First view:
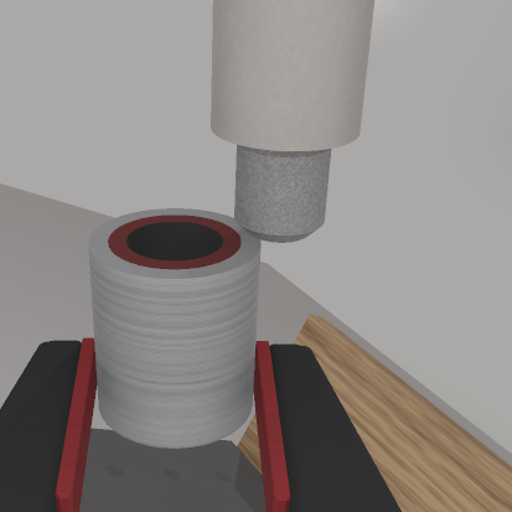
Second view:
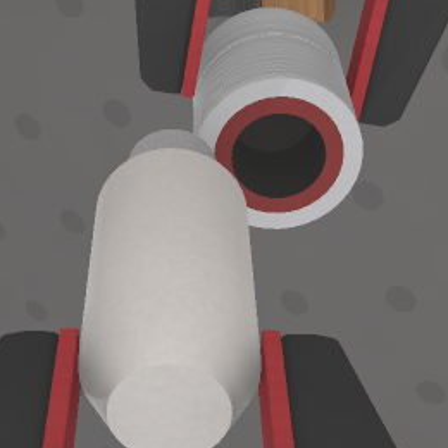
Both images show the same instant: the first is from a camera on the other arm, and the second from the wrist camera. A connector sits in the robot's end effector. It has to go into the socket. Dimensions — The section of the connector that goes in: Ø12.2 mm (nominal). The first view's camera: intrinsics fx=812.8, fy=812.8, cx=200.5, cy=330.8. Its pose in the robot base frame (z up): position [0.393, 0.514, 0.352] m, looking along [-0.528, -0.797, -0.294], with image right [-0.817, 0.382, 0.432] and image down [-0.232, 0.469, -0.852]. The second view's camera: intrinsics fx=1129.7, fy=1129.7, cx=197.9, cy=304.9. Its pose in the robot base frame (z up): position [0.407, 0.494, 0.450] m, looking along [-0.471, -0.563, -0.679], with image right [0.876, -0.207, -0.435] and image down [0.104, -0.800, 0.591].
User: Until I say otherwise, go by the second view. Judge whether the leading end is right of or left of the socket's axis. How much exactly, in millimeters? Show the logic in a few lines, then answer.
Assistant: Leading end at (172, 163), socket at (278, 156)
Gap along the axis ≈ 0.2 mm
Pushed straight in, it lands at (172, 163)
Its miss has a component of 106.5 px left
Scale that way ≈ 7.37 px/mm
Offset = 106.5 / 7.37 = 14.5 mm
So: 14.5 mm left
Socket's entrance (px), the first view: (174, 240)
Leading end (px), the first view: (278, 230)
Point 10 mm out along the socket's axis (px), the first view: (174, 167)
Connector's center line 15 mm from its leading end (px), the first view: (285, 120)
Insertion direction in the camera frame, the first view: [-0.01, 0.86, 0.50]
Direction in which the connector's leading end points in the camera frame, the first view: [-0.01, 0.86, 0.50]
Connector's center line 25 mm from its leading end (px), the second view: (171, 263)
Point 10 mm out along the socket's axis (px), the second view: (284, 192)
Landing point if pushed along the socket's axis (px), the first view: (278, 231)
